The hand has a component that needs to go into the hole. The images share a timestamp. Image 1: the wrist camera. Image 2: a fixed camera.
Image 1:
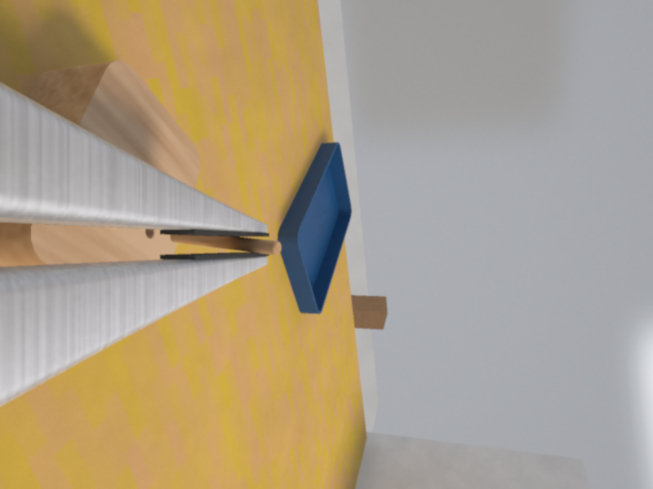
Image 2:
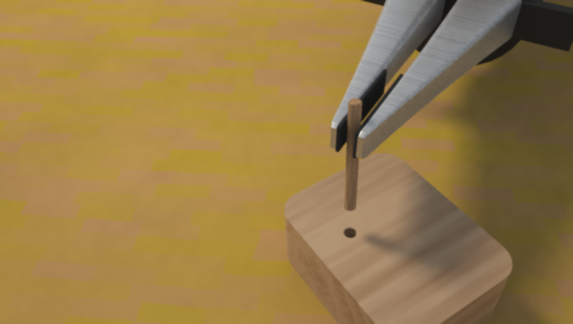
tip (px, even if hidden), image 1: (174, 236)
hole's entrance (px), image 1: (150, 231)
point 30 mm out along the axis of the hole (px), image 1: (217, 230)
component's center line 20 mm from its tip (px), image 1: (214, 240)
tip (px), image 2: (349, 207)
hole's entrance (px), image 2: (350, 232)
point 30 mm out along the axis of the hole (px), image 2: (354, 182)
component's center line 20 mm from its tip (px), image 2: (352, 166)
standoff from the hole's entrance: 12.4 mm
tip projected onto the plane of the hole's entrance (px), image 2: (348, 227)
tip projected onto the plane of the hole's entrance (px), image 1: (146, 236)
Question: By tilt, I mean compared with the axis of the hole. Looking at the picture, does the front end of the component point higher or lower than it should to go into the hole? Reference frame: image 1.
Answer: higher
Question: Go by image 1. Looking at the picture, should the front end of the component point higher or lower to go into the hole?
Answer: lower
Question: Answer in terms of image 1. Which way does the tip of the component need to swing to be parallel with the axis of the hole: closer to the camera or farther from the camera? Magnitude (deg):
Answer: 10.3 deg closer
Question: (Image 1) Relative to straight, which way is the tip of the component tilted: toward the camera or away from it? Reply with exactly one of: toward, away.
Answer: away
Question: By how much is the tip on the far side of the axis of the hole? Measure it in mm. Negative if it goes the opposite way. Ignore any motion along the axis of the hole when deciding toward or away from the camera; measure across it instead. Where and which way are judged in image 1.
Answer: -2.1
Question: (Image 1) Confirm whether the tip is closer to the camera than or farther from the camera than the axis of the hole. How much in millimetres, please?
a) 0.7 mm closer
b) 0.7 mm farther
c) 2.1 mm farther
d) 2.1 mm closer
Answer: d
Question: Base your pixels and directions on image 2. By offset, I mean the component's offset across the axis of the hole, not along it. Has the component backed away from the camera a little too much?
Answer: Yes
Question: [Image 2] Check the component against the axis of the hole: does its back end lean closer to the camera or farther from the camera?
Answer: farther
